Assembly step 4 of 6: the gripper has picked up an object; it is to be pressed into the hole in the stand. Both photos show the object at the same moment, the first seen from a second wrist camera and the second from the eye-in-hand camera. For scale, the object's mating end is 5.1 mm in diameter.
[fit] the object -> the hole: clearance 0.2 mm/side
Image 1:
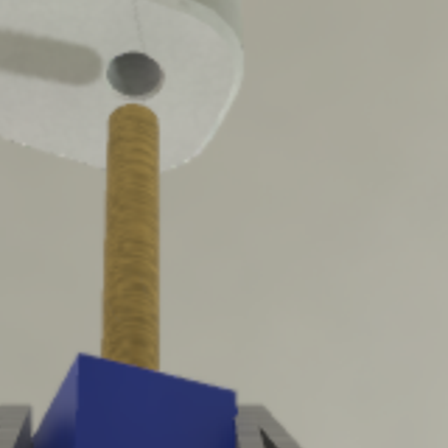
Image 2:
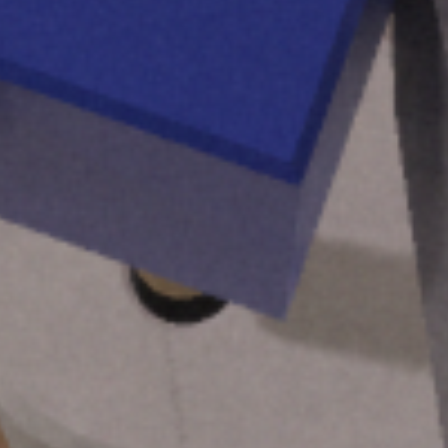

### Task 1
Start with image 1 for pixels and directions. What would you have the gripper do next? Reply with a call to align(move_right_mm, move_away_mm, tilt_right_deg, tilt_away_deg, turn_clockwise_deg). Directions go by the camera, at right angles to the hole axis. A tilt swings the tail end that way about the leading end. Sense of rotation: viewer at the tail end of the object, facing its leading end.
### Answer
align(0.0, 0.1, 0, 0, 0)
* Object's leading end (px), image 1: (133, 124)
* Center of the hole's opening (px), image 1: (133, 77)
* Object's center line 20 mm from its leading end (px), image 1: (131, 276)
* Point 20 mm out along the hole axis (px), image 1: (131, 220)
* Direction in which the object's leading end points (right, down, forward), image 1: [-0.01, -0.84, 0.54]
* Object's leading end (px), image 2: (184, 241)
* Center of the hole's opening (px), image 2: (185, 264)
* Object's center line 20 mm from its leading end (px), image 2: (180, 161)
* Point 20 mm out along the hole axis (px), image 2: (183, 190)
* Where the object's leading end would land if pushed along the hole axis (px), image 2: (184, 265)
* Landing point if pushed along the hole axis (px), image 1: (134, 76)
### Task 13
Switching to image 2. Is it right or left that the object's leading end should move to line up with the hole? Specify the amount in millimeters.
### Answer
0 mm
